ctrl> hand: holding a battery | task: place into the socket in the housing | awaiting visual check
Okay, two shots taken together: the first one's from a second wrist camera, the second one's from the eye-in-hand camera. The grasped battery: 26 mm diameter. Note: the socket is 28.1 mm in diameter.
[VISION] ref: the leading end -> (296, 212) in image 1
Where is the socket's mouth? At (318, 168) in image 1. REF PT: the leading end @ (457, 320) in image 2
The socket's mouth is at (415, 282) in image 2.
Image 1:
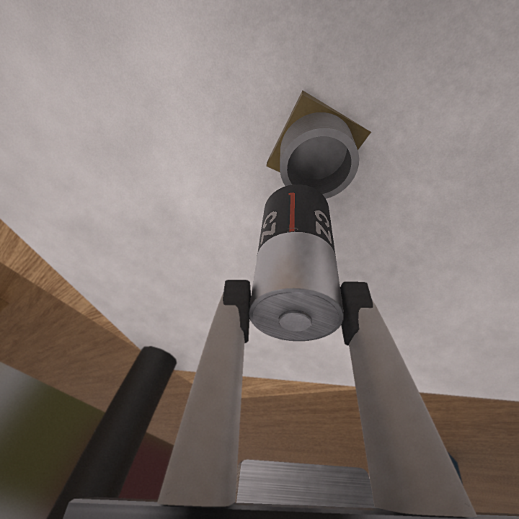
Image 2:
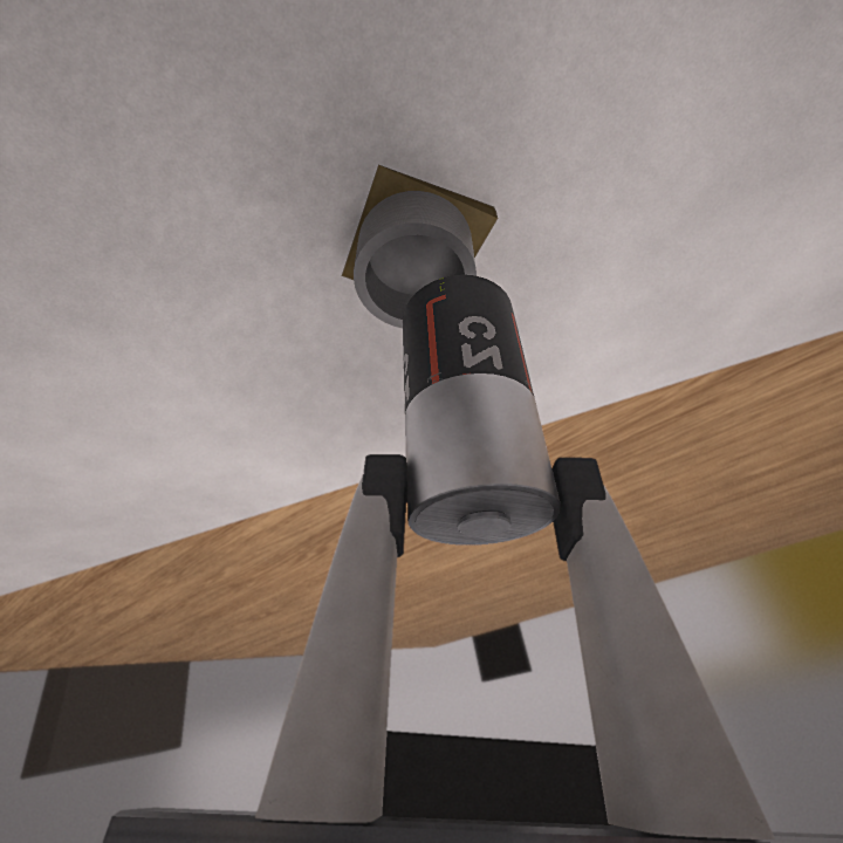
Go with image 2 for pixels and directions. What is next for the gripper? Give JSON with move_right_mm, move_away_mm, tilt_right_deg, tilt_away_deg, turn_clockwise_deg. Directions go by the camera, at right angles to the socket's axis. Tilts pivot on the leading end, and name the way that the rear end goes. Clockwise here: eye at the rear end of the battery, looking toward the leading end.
{"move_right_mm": -10.4, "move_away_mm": 5.9, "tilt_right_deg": -2, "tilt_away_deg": -3, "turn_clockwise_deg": 0}

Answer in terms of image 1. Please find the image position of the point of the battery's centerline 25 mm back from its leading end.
(295, 255)

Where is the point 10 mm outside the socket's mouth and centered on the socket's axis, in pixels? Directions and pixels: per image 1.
(320, 180)

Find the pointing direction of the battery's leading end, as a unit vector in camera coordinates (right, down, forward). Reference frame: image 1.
[0.10, -0.71, 0.70]

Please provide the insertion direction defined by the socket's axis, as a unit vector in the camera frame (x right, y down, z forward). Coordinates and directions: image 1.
[0.06, -0.74, 0.67]

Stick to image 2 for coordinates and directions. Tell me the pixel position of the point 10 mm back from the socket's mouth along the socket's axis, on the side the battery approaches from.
(415, 304)

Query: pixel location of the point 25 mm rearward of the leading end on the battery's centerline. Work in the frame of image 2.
(468, 404)

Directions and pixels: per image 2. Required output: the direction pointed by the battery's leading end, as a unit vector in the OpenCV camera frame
[-0.04, -0.82, 0.57]

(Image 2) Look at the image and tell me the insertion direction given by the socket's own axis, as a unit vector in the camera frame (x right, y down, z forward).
[-0.01, -0.79, 0.61]

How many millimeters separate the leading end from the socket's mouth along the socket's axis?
24.5 mm

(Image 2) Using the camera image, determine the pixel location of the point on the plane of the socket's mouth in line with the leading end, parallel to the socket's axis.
(452, 261)

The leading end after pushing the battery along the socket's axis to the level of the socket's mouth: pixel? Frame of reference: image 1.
(294, 180)

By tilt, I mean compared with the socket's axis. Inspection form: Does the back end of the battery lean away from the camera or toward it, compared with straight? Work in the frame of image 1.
The back end leans 3° toward the camera.

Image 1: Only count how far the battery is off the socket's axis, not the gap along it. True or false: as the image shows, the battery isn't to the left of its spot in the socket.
False

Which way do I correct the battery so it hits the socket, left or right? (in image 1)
right
